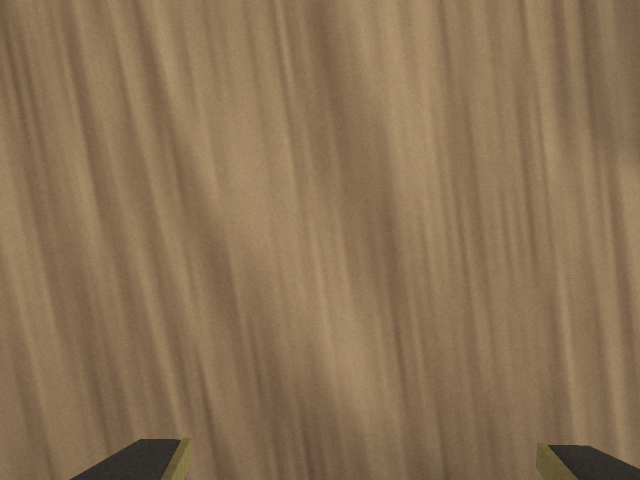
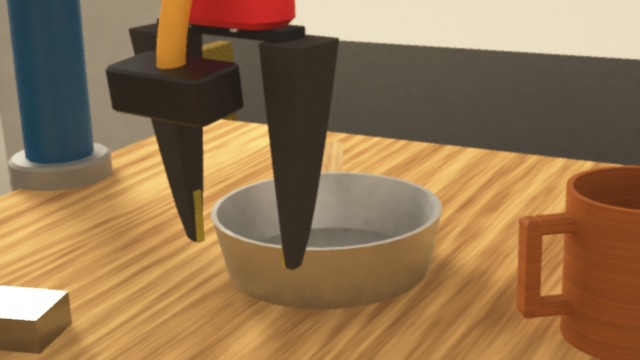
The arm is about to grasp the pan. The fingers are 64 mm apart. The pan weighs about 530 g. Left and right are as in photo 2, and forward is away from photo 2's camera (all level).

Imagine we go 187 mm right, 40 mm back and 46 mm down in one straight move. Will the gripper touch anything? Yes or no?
Yes
